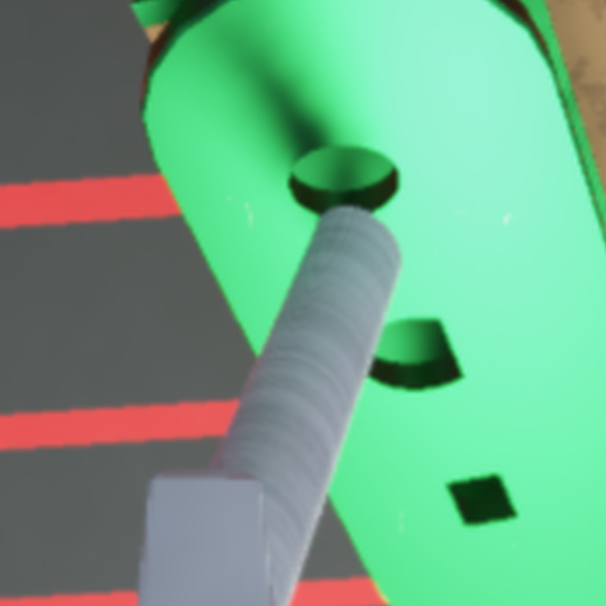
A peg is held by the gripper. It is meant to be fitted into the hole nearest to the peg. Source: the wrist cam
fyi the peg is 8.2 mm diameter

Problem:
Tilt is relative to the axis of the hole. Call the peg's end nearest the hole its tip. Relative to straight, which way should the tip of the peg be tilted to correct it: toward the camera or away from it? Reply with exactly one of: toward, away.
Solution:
toward
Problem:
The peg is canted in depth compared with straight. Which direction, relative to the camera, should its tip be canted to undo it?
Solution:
Toward the camera
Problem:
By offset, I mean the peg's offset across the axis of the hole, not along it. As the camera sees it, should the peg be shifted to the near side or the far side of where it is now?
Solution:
the near side
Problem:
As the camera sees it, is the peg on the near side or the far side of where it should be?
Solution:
the far side
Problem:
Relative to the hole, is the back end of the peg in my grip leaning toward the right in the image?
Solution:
No
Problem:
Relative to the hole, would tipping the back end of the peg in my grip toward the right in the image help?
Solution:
Yes
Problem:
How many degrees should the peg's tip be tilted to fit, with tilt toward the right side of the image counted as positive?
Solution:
-19°
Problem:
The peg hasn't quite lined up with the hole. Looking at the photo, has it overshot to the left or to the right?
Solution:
It has overshot to the right.
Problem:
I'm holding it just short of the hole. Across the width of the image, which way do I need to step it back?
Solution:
To the left.
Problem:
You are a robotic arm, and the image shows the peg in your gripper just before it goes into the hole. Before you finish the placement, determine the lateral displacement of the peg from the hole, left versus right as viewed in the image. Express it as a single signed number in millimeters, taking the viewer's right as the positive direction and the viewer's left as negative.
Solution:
+0.9 mm
